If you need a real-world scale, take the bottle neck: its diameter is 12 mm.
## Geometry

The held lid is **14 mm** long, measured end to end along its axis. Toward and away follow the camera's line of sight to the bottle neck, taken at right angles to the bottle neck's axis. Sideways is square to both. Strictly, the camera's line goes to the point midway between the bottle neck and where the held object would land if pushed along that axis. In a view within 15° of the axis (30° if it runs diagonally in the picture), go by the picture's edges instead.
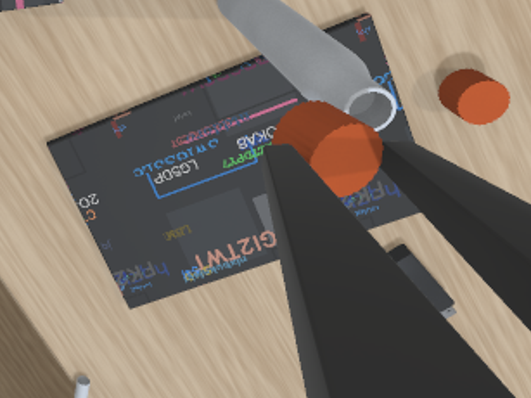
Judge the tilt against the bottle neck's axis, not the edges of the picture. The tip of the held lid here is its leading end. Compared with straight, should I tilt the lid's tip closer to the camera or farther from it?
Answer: Farther from the camera.
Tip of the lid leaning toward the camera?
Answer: Yes
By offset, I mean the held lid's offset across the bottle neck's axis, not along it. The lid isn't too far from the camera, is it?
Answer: No, it isn't.
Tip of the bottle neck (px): [370, 110]
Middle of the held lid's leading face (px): [306, 135]
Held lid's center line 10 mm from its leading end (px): [335, 154]
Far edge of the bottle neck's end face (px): [386, 126]
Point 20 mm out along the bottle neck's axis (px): [413, 147]
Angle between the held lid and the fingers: 15.6°
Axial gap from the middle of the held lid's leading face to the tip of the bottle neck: 4.1 mm
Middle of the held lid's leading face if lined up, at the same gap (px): [378, 117]
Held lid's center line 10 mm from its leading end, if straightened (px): [323, 154]
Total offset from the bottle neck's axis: 16.2 mm
